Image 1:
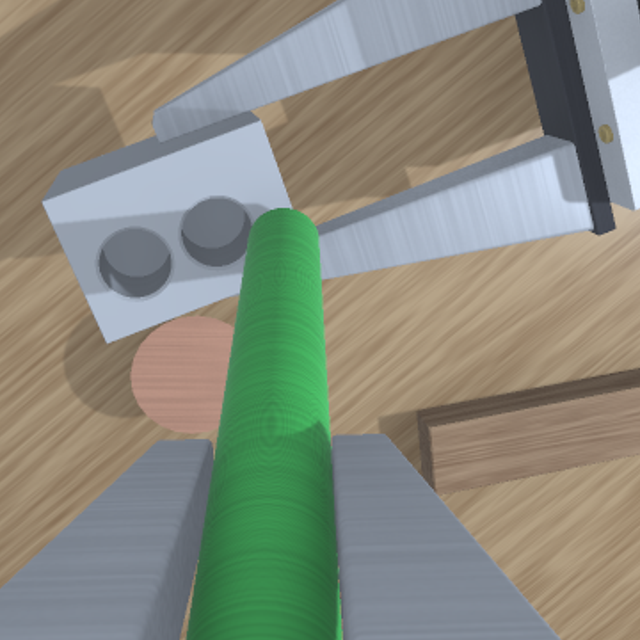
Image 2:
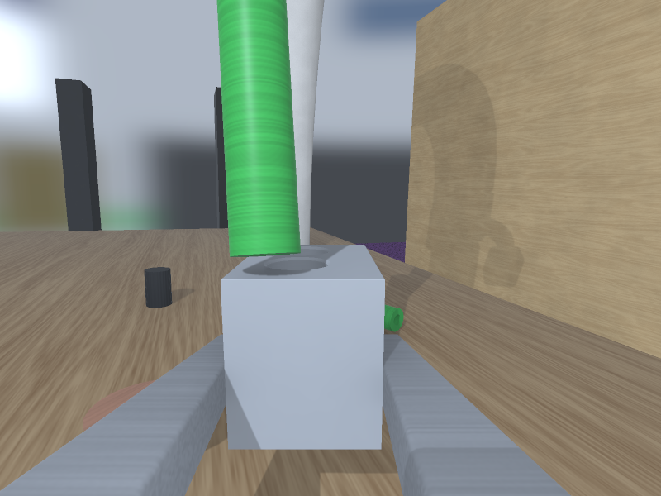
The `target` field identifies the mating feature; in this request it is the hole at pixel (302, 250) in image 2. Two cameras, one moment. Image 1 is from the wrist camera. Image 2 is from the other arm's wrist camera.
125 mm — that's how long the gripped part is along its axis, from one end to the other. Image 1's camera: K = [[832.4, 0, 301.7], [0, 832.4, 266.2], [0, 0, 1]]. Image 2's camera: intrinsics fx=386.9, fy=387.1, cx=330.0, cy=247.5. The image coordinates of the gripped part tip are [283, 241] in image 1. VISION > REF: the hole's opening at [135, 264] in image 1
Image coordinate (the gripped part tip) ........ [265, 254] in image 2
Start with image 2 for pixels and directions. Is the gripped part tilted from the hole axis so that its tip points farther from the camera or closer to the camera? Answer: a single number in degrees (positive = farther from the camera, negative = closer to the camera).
-12

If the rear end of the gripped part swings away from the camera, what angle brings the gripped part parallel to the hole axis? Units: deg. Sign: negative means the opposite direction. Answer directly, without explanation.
-12

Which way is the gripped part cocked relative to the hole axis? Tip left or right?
Right

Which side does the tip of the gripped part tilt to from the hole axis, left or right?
Right

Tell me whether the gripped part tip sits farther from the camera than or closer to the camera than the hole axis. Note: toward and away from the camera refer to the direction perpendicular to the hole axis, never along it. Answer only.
Closer

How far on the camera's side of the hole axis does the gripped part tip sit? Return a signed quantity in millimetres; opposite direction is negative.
33.3
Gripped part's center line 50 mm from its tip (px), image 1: [278, 344]
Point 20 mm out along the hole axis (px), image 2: [302, 188]
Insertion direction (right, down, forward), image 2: [0.00, 0.99, 0.16]
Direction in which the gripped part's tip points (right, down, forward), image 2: [0.06, 1.00, -0.04]
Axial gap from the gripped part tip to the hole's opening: 4.7 mm
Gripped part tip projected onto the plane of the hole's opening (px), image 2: [266, 274]
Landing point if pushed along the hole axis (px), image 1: [280, 236]

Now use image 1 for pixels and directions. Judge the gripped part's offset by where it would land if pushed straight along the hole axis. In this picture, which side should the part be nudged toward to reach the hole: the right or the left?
It should be nudged toward the left.

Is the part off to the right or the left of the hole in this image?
The right
